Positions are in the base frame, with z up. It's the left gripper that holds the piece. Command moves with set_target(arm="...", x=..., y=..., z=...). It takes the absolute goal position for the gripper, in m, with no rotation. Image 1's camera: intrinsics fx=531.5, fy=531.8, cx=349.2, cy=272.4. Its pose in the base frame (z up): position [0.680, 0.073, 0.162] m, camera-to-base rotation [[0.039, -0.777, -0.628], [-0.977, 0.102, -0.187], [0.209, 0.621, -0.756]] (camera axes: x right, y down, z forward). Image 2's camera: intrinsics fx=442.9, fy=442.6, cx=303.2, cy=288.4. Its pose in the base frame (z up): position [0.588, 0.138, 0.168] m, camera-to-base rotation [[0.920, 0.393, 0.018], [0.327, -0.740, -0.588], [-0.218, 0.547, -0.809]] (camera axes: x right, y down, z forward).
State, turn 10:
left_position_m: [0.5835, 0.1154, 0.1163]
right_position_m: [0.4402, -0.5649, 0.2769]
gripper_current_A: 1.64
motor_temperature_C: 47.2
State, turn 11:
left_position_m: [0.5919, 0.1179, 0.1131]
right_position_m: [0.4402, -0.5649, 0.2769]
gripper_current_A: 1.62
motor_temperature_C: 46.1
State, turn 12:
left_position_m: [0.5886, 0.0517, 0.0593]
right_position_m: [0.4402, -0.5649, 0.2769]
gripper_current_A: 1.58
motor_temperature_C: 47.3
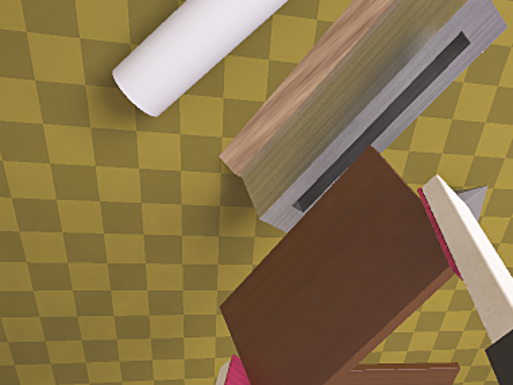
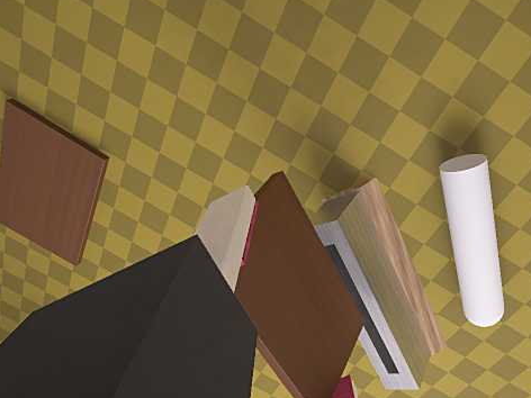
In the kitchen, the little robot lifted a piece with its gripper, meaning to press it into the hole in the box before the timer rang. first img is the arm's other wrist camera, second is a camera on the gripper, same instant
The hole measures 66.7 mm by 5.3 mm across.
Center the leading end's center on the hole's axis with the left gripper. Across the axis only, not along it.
set_target(arm="left", x=0.6117, y=0.0248, z=0.0583)
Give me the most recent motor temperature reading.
47.3 C
